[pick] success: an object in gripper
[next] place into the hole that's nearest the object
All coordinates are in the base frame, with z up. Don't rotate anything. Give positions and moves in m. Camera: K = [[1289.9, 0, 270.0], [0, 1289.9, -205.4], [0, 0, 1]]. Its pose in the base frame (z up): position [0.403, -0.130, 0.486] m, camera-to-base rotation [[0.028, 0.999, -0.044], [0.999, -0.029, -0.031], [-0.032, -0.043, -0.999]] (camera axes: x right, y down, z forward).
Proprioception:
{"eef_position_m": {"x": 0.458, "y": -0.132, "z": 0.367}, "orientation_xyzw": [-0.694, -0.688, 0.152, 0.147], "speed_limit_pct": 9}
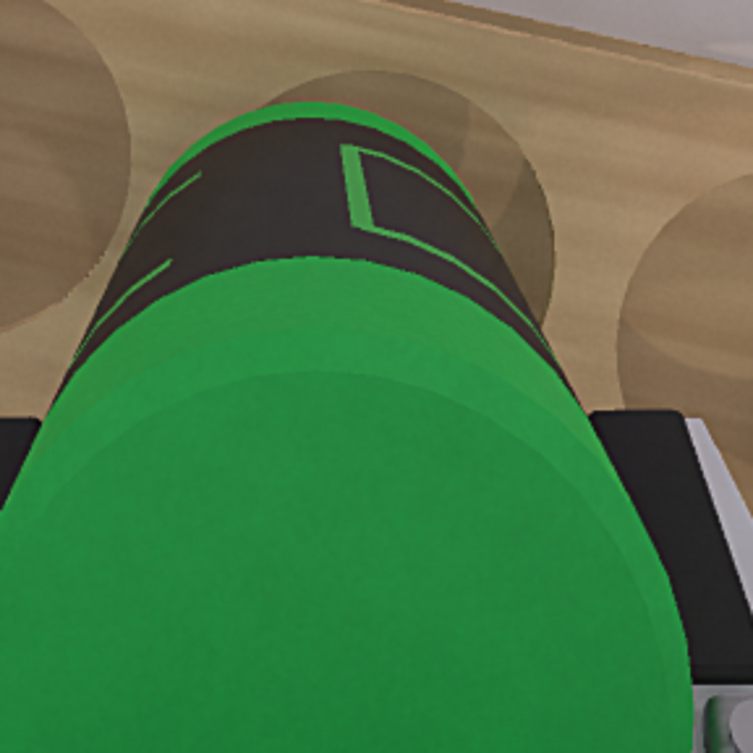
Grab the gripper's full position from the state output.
{"x": 0.458, "y": -0.132, "z": 0.367}
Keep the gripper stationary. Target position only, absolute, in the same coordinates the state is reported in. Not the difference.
{"x": 0.458, "y": -0.132, "z": 0.367}
